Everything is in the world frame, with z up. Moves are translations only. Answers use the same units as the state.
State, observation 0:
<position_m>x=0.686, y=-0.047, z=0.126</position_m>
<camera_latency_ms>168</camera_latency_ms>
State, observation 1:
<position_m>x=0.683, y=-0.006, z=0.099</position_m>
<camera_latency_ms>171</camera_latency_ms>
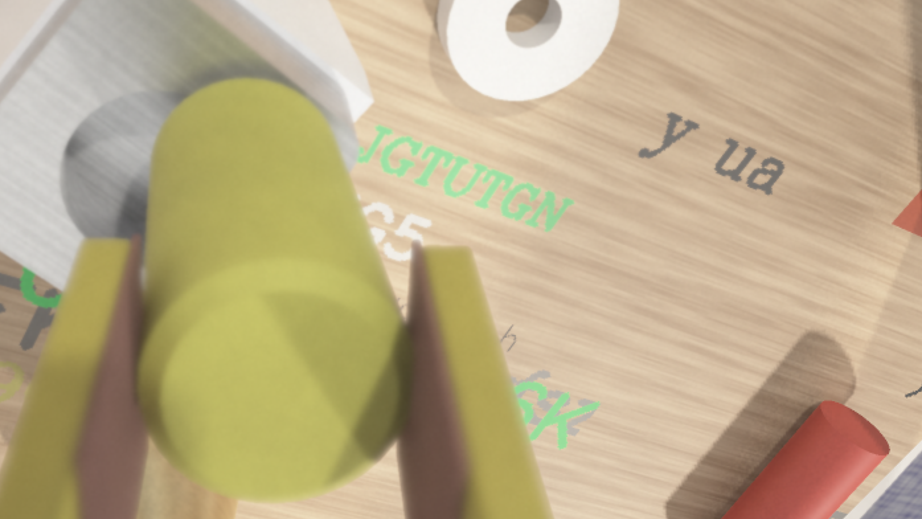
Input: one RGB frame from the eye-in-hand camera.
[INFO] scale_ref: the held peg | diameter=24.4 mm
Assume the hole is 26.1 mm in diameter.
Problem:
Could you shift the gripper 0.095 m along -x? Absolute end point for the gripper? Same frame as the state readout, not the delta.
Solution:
x=0.588, y=-0.006, z=0.099
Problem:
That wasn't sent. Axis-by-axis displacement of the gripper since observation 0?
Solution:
x=-0.003, y=0.041, z=-0.027
